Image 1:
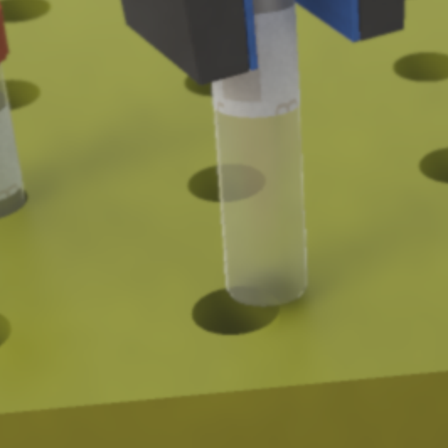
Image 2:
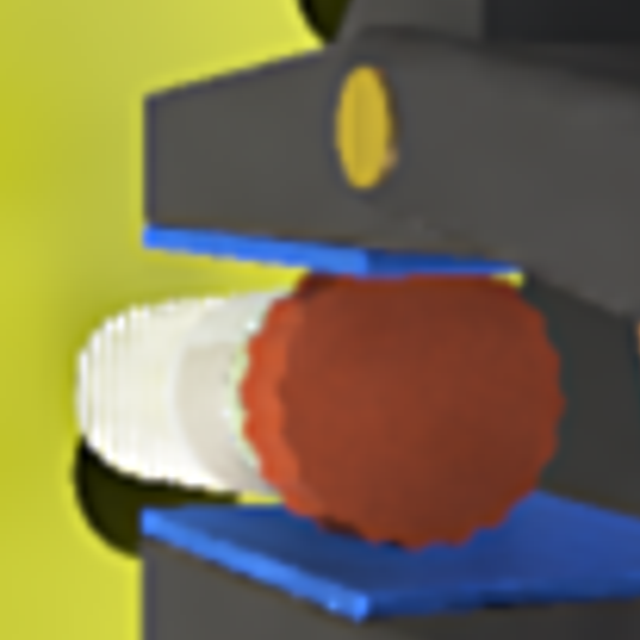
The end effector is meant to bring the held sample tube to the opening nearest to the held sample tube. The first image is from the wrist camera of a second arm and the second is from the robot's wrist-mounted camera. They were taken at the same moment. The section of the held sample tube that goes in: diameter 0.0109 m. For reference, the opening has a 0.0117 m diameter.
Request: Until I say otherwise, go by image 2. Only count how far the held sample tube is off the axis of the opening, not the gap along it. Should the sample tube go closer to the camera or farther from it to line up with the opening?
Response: Farther

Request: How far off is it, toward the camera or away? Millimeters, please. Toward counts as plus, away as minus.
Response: +2.2 mm

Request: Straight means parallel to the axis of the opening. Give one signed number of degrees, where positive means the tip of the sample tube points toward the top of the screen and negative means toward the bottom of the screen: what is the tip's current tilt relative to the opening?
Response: -3

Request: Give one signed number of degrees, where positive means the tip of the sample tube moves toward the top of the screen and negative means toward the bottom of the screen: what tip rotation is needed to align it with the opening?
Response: 3

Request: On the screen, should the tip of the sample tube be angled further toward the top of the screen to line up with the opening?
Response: Yes

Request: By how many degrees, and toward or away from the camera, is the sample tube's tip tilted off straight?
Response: 8 degrees, away from the camera.

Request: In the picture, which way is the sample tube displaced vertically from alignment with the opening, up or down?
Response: Up

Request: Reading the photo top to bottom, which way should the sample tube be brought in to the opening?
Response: Toward the bottom

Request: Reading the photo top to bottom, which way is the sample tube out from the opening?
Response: Toward the top
